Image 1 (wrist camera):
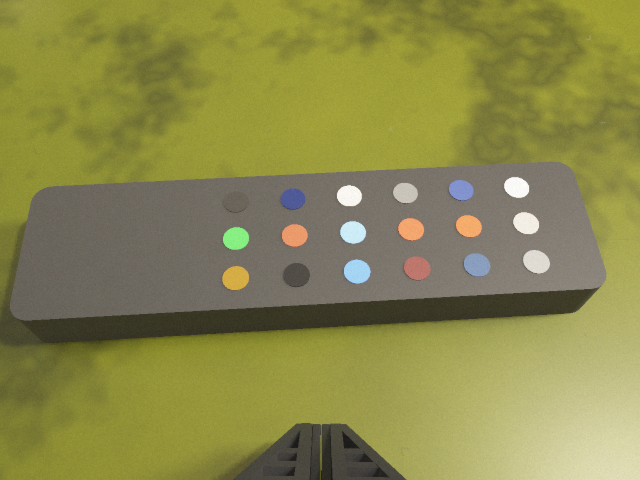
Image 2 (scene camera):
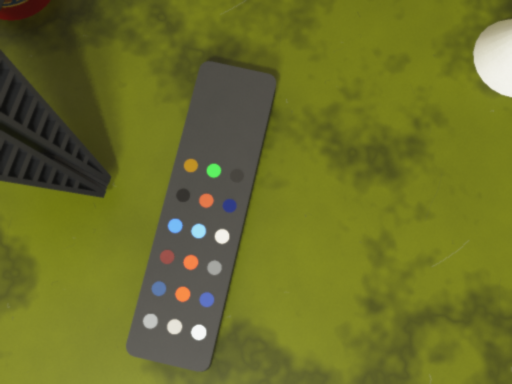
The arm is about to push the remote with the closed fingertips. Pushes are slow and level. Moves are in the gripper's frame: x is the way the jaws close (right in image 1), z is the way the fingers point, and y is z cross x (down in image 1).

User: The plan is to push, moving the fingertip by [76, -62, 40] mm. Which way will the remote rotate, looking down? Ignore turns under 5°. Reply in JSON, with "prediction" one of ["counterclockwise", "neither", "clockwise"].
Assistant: {"prediction": "counterclockwise"}

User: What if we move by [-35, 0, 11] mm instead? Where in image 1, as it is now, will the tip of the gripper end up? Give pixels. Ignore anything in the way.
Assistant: [182, 431]
